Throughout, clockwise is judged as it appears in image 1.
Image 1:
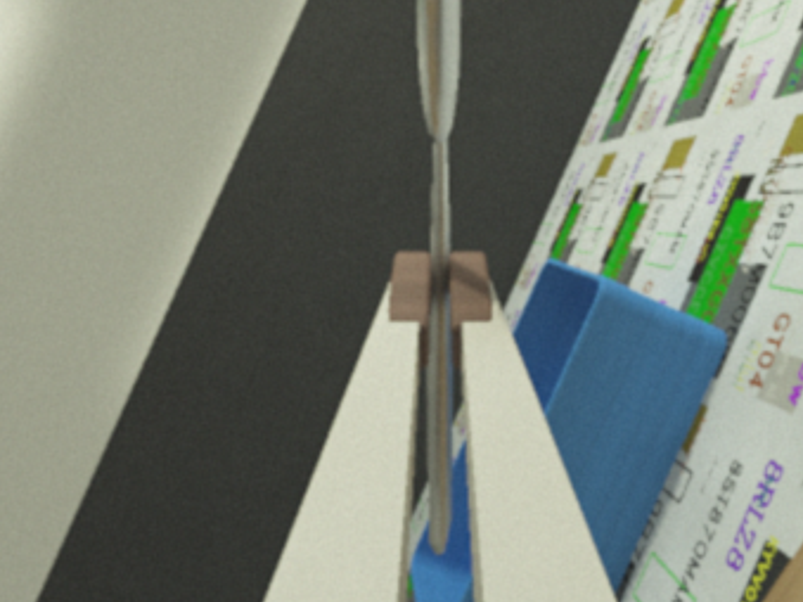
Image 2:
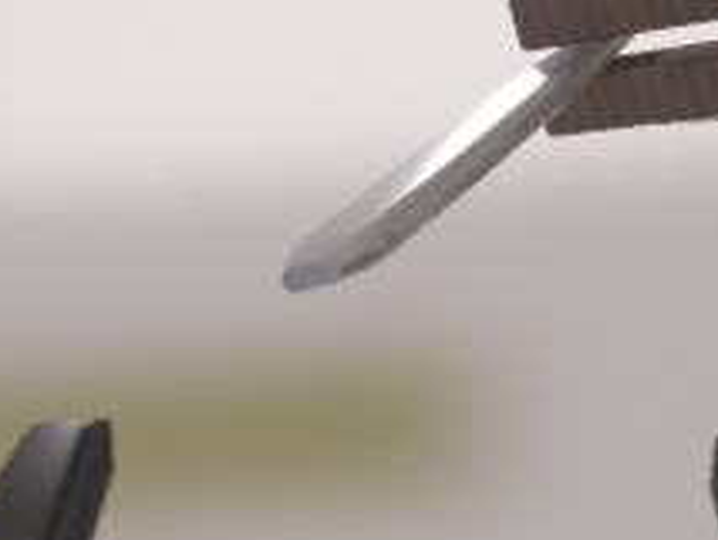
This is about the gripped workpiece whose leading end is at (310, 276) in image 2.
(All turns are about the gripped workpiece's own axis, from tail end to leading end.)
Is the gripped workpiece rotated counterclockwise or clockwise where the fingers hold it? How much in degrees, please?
clockwise, 9 deg
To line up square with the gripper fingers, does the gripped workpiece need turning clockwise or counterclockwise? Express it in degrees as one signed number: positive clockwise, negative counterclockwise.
-9
